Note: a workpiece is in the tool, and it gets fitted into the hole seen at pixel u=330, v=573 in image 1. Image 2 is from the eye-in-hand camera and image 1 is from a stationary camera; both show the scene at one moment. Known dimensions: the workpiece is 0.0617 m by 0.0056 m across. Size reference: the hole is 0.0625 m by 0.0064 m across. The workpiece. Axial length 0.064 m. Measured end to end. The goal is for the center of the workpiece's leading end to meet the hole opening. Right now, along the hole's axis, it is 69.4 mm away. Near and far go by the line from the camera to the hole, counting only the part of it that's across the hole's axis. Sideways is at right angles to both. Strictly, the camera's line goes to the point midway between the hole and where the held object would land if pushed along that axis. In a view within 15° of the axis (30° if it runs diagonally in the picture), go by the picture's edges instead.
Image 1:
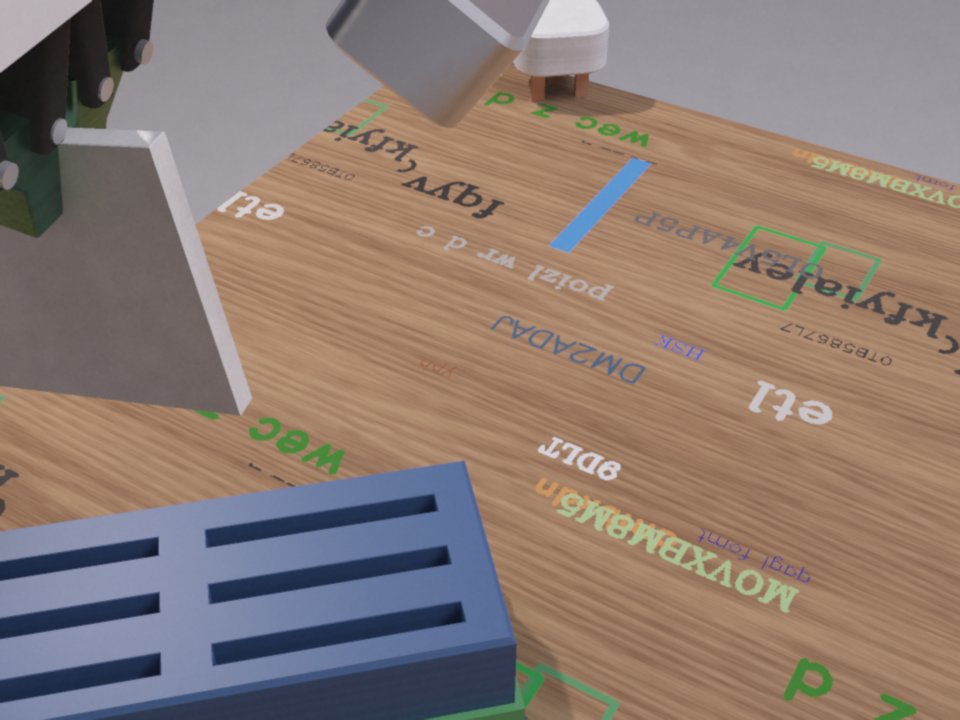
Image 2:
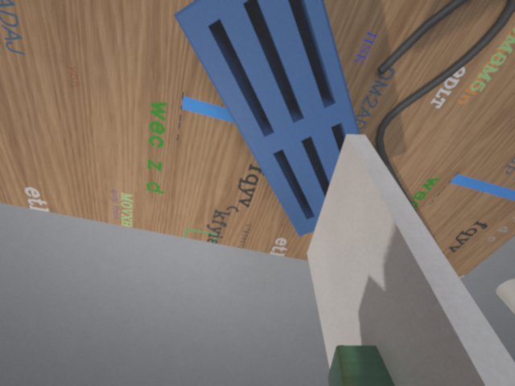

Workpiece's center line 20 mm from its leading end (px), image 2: (343, 251)
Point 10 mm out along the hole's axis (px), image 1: (327, 548)
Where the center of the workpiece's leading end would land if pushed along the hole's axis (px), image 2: (300, 135)
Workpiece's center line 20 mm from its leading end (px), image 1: (91, 320)
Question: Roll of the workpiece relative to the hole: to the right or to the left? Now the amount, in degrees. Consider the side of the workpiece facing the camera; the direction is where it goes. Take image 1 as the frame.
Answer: 29 degrees left
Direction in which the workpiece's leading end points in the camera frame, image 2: [-0.02, -0.69, 0.73]
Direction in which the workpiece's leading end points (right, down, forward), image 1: [0.13, 0.77, 0.63]
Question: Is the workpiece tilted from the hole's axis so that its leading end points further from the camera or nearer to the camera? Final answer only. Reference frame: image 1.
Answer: Nearer
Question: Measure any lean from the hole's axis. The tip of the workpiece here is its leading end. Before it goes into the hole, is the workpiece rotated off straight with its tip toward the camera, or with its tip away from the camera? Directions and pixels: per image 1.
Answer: It's rotated with its tip toward the camera.
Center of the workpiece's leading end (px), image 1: (121, 392)
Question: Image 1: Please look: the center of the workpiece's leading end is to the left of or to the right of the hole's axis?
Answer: Left
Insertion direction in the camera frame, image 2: [-0.01, -0.59, 0.81]
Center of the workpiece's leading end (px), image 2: (329, 206)
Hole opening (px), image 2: (277, 67)
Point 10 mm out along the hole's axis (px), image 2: (279, 71)
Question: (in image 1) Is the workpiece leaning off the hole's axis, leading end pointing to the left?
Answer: No
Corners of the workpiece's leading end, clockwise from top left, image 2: (346, 133), (364, 134), (318, 252), (306, 252)
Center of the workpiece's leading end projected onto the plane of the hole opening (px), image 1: (173, 592)
